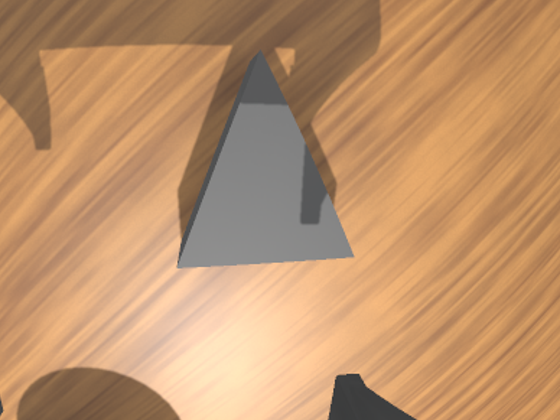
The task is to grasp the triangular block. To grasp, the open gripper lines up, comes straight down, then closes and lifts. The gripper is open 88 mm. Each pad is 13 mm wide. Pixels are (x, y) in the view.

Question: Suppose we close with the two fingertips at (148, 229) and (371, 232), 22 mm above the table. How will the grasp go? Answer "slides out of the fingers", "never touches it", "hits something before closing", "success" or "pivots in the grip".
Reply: success
